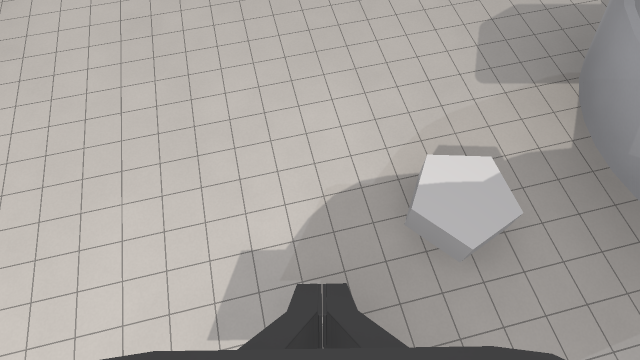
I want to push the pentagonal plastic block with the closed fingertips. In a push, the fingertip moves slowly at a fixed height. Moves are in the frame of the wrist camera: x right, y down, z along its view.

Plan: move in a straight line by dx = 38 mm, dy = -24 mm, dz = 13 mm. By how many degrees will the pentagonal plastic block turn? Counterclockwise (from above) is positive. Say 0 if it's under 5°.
0

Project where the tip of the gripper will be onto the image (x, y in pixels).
[433, 222]

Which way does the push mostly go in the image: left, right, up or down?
right

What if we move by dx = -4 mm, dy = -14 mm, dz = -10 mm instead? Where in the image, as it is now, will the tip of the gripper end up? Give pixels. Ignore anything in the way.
[309, 265]
